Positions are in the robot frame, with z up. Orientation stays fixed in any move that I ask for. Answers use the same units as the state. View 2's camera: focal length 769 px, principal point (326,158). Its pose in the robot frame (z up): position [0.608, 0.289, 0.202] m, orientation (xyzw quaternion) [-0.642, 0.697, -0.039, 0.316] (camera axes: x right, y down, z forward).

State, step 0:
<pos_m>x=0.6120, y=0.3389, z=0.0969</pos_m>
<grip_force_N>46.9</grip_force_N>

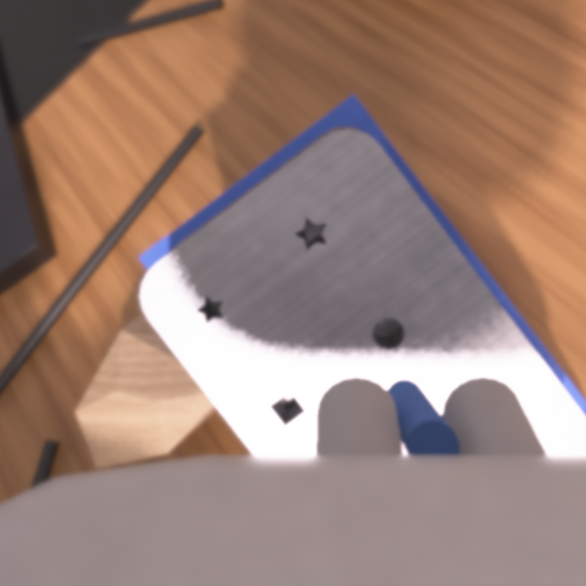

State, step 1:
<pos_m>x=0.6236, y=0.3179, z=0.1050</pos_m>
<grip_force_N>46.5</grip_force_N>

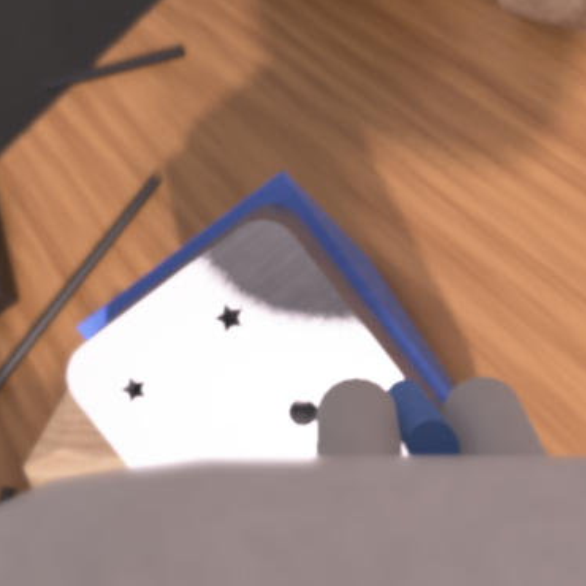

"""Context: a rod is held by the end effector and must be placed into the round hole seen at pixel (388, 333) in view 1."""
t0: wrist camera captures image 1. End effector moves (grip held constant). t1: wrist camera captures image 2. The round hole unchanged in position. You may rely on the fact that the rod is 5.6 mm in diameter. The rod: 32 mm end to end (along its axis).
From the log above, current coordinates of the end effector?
x=0.6236, y=0.3179, z=0.1050
